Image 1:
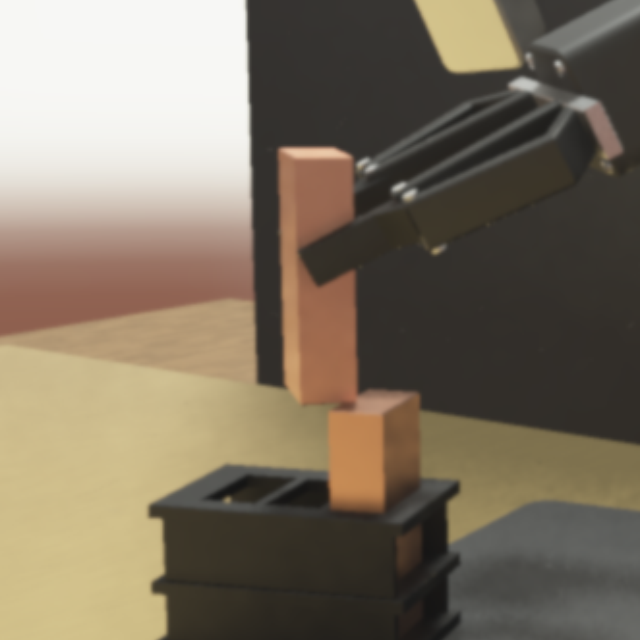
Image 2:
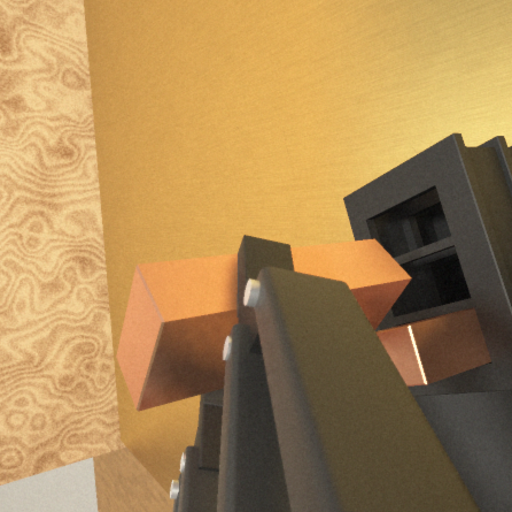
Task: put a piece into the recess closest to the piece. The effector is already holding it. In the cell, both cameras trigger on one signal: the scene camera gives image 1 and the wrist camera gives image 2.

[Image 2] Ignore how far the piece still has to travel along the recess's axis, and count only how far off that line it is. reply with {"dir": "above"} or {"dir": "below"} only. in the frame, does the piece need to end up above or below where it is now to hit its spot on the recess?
{"dir": "above"}
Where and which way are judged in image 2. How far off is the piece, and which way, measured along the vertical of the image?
1.0 mm toward the bottom
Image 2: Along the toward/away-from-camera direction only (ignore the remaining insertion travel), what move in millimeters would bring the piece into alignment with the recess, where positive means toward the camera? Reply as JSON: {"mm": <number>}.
{"mm": -4.4}
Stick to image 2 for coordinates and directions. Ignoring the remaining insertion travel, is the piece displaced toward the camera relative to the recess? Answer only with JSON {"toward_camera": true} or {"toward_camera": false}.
{"toward_camera": true}
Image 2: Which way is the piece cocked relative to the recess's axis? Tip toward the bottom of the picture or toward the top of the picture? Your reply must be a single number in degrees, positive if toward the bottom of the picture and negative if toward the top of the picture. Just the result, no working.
0
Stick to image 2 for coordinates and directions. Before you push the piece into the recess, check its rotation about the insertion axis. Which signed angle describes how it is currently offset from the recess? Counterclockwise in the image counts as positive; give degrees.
+31°
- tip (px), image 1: [320, 393]
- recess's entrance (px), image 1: [313, 493]
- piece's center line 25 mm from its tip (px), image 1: [318, 315]
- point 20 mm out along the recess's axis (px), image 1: [311, 431]
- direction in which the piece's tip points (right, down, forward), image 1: [-0.02, 0.98, 0.21]
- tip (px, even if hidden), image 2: [368, 296]
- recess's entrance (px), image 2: [421, 283]
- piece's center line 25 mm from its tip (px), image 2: [305, 308]
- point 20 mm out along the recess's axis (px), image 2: [382, 291]
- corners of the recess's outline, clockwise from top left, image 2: [380, 271], [454, 244], [471, 298], [393, 317]
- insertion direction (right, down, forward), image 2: [0.85, -0.10, 0.52]
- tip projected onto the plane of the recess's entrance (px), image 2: [432, 284]
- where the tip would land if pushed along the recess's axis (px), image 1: [322, 490]
